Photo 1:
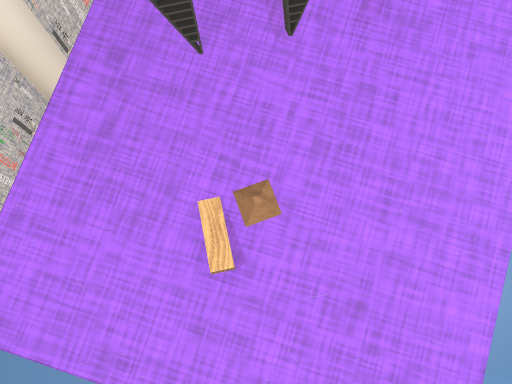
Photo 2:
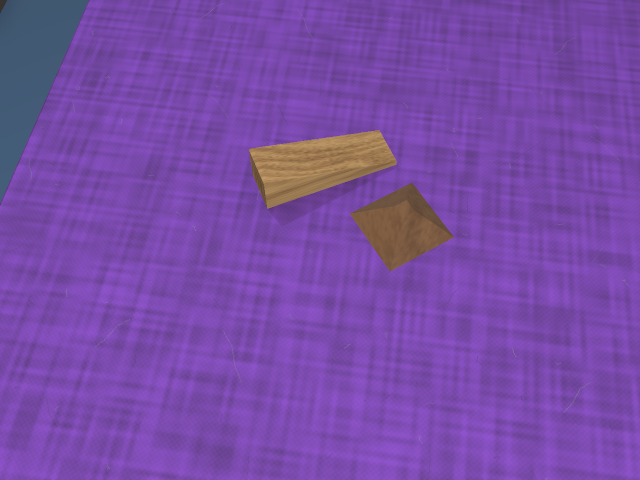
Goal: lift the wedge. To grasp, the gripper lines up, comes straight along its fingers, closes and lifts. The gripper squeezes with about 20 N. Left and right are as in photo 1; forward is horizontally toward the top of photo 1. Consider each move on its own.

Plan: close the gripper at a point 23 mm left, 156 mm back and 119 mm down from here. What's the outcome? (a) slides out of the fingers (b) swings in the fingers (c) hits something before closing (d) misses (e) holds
e

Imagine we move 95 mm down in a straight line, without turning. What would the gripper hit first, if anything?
Nothing

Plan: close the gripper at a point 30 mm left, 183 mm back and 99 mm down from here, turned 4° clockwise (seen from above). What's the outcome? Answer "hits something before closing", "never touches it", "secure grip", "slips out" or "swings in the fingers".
never touches it

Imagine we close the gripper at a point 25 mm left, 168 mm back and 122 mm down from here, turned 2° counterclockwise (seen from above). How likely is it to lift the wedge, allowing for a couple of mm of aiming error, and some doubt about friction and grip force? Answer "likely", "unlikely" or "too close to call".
likely

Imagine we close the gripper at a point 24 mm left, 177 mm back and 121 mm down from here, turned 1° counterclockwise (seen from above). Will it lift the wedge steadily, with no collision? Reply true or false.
true

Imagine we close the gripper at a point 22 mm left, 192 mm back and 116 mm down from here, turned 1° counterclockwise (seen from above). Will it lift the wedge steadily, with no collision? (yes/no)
yes

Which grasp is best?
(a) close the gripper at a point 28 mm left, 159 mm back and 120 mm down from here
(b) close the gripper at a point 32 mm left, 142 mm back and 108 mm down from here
(a)
